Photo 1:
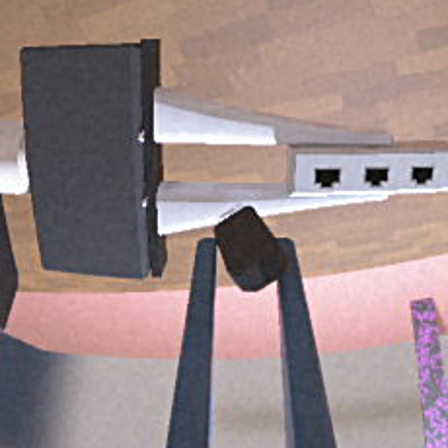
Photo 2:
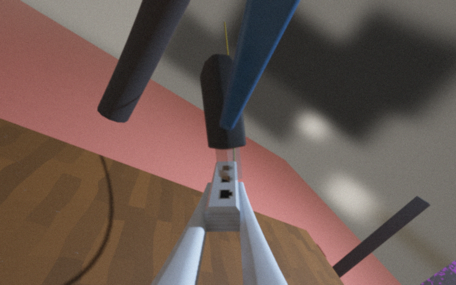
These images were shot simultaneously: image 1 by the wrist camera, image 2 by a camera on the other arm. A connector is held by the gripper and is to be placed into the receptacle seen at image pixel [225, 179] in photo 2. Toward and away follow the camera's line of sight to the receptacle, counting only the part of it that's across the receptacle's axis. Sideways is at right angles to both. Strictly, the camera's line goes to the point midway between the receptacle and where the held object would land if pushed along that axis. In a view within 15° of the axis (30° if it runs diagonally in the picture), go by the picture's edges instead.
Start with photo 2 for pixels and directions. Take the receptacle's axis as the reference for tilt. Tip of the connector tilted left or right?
Right
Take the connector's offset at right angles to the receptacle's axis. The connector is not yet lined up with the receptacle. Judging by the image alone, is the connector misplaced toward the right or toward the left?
Toward the right
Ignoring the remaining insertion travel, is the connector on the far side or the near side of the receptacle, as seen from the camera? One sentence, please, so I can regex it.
It is on the near side.
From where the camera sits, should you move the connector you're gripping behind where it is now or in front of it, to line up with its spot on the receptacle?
Behind
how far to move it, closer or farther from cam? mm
farther, 71.4 mm
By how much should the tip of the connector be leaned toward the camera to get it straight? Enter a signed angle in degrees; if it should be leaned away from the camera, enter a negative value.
-9.4°
